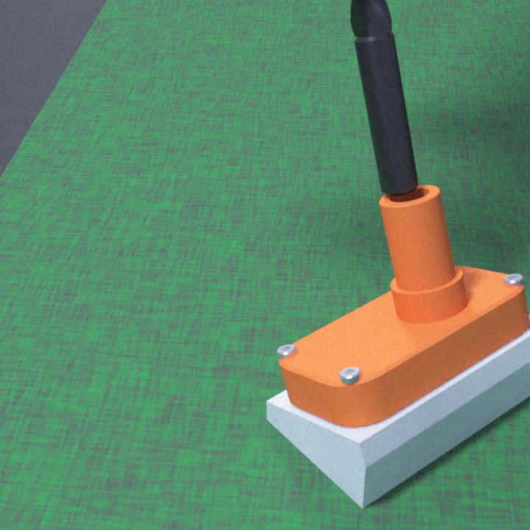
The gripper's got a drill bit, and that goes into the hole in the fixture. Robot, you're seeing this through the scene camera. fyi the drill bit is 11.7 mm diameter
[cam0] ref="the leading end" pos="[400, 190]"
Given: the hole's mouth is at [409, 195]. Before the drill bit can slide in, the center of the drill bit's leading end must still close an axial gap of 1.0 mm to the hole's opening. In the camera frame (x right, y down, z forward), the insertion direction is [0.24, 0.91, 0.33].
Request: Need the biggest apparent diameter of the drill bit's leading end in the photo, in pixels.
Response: 31
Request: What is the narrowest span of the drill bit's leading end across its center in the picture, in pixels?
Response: 9
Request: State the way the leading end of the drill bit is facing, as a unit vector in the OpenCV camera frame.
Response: [0.21, 0.91, 0.35]
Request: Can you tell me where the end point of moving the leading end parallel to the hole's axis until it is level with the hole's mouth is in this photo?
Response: [401, 193]
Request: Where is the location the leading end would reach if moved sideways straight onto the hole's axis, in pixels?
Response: [408, 192]
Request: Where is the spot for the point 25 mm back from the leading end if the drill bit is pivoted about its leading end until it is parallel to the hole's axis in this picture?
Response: [384, 112]
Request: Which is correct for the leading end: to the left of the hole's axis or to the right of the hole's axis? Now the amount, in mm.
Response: 2 mm left
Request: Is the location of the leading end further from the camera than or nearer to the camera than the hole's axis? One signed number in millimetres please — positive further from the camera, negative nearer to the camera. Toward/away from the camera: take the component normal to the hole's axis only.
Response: 3
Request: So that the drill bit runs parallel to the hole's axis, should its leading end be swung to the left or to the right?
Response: Right
